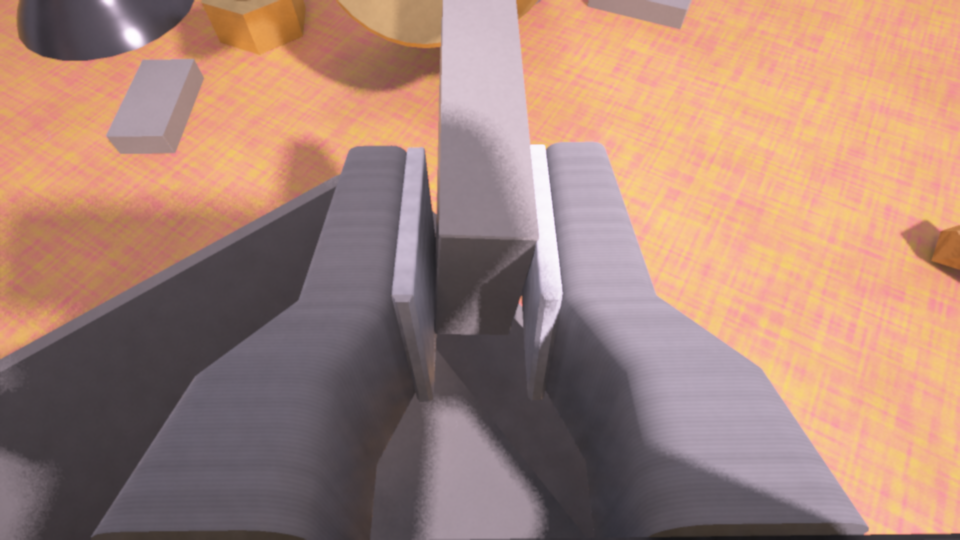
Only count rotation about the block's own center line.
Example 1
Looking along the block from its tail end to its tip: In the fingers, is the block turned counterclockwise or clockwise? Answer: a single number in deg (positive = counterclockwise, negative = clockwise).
-6.2
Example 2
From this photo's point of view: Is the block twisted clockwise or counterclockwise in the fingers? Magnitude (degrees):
clockwise, 6.2 degrees
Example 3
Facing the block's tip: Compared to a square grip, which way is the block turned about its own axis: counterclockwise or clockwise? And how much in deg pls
counterclockwise, 6.2 degrees
